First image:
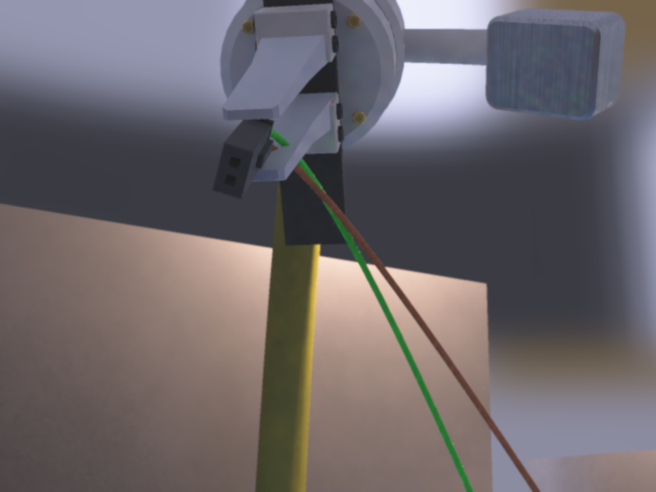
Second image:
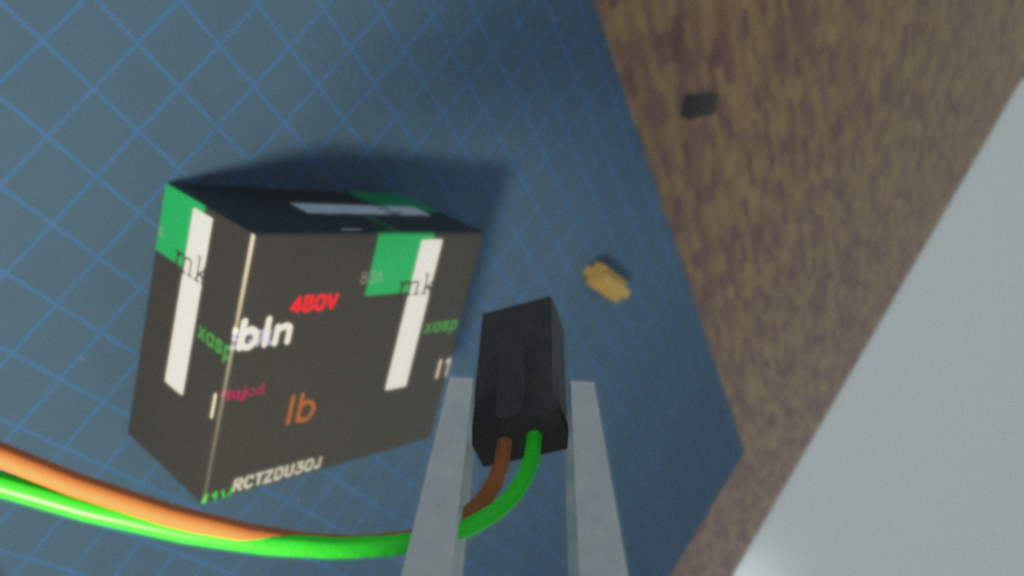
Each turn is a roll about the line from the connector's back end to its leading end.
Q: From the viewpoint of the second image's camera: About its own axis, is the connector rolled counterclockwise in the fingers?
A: yes
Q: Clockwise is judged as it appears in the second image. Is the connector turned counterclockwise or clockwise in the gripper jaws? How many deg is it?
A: counterclockwise, 20 degrees
